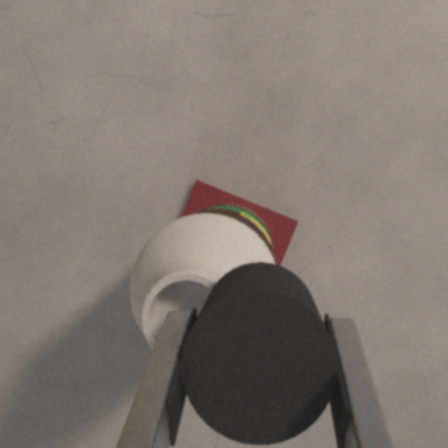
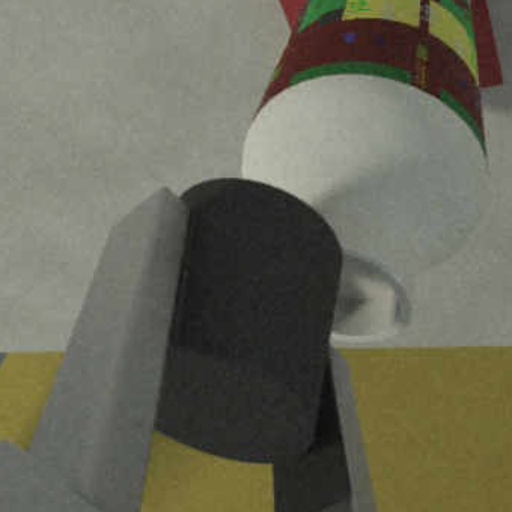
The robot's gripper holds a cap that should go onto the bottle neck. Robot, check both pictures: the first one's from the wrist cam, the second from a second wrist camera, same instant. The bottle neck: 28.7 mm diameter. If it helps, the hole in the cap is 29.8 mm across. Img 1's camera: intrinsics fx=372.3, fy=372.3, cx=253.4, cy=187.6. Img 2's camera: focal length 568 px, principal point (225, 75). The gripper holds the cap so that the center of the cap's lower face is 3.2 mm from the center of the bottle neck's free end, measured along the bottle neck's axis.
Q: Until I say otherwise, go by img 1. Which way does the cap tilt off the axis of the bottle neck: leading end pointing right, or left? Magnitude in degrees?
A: 0 degrees
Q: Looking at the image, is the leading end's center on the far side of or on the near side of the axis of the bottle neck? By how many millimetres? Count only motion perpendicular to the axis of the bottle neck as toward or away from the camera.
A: Near side, 8.2 mm
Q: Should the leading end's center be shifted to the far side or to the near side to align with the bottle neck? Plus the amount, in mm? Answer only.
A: Far side, 8.2 mm
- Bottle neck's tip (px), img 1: (186, 318)
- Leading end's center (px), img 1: (260, 318)
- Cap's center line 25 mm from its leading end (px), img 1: (258, 357)
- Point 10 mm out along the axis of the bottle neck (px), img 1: (179, 331)
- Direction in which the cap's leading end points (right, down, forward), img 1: [0.03, 0.00, 1.00]
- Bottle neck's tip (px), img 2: (338, 298)
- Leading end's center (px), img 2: (253, 243)
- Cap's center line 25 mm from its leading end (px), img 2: (211, 369)
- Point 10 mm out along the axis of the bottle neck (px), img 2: (331, 344)
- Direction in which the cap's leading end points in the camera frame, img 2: [0.30, -0.54, 0.79]
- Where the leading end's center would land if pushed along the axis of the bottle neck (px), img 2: (257, 230)
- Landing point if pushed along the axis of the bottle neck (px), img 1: (260, 314)
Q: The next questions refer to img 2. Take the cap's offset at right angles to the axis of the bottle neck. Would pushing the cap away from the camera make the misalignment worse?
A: No
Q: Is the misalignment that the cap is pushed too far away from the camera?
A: No
